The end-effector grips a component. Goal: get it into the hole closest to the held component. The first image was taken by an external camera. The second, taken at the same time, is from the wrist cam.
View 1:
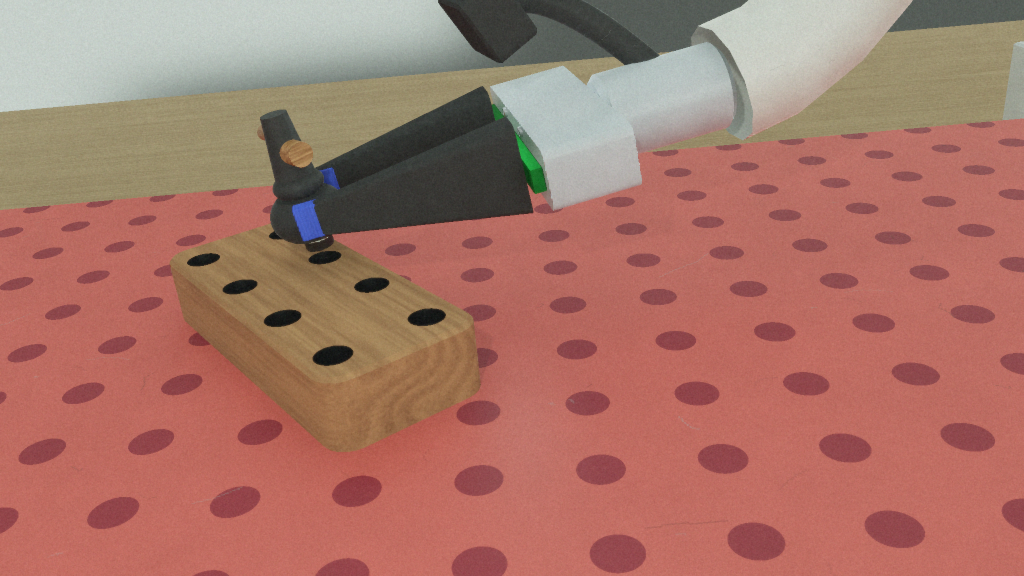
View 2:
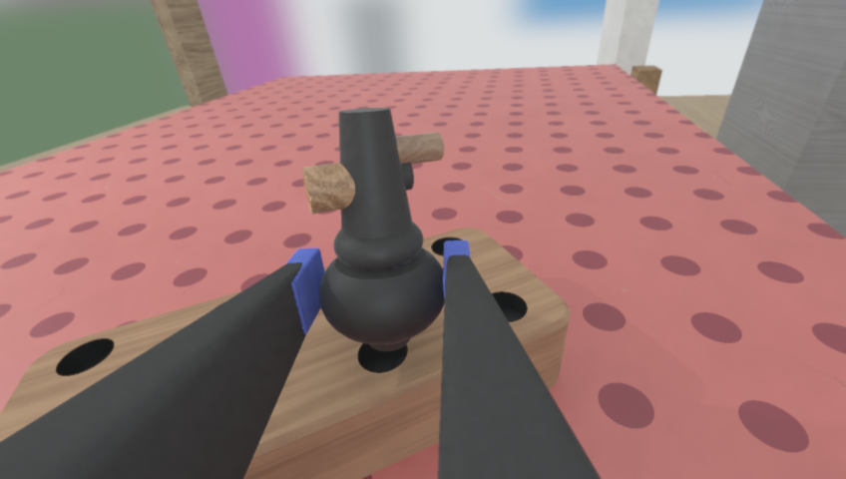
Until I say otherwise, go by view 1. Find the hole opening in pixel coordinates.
[324, 257]
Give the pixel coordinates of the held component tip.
[320, 245]
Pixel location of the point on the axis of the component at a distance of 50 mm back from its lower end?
[285, 147]
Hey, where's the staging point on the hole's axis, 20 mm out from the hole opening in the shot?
[317, 218]
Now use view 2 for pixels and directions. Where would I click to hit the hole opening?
[382, 352]
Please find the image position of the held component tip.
[389, 337]
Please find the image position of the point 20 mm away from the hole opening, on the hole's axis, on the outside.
[373, 303]
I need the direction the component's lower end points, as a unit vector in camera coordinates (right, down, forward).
[0.05, 0.92, 0.39]
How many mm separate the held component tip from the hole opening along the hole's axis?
5 mm
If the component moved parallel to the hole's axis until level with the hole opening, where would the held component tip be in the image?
[391, 349]
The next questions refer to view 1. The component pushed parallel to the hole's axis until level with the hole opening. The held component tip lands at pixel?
[322, 255]
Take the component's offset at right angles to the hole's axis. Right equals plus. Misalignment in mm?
-1 mm
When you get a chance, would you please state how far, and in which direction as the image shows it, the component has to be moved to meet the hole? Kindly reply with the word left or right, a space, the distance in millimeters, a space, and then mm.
right 1 mm
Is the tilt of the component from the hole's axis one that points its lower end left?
no
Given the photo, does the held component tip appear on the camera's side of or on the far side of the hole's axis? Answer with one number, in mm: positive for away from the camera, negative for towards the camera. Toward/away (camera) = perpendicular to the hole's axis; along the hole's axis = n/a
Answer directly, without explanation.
3
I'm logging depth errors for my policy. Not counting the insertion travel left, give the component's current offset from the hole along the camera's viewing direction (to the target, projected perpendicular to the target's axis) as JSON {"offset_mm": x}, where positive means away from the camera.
{"offset_mm": 3}
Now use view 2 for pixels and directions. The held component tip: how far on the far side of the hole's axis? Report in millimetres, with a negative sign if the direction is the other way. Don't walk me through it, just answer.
0
